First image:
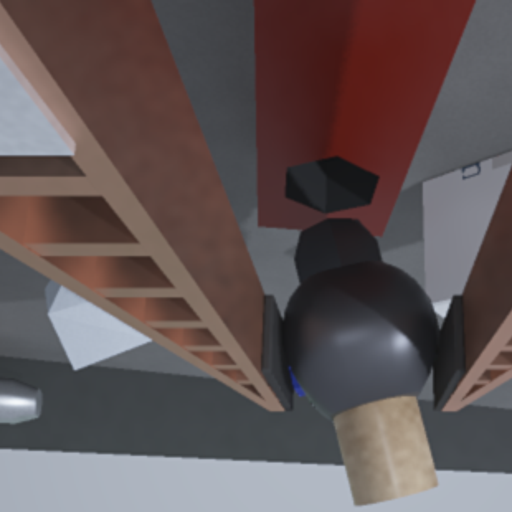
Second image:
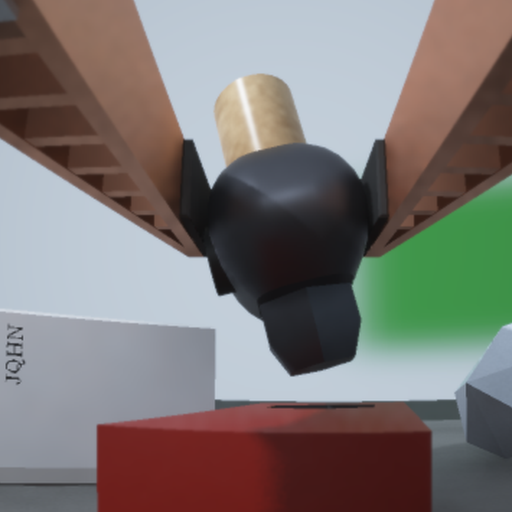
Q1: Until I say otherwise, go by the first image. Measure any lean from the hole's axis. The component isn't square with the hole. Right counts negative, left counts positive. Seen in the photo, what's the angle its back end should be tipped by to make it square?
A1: 14.3°
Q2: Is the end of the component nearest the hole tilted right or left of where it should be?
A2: left
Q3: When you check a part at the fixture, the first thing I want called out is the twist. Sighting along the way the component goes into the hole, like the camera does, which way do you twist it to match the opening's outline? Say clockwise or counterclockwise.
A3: clockwise
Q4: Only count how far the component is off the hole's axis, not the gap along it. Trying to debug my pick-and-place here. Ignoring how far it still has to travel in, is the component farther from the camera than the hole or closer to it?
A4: Farther
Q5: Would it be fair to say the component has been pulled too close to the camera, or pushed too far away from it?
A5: pushed
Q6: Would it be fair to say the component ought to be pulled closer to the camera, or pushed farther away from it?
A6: pulled
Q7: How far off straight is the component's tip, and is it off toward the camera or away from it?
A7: 4.8°, toward the camera
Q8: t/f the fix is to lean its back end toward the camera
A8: true
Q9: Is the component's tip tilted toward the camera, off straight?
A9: Yes.
